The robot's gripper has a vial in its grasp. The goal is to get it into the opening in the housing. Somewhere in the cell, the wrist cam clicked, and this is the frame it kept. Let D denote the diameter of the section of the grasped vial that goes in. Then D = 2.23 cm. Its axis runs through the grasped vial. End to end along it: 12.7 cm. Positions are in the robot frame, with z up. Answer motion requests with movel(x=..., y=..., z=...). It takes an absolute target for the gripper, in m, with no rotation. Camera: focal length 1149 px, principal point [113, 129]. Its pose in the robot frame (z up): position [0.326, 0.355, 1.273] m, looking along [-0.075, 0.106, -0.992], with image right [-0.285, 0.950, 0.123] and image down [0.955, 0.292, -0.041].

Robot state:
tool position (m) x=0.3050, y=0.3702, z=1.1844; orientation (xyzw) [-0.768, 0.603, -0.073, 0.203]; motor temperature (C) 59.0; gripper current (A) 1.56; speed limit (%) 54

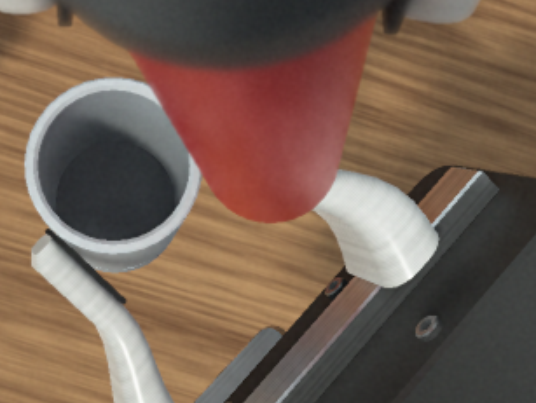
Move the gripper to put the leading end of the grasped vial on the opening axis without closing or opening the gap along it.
movel(x=0.3132, y=0.3461, z=1.1812)
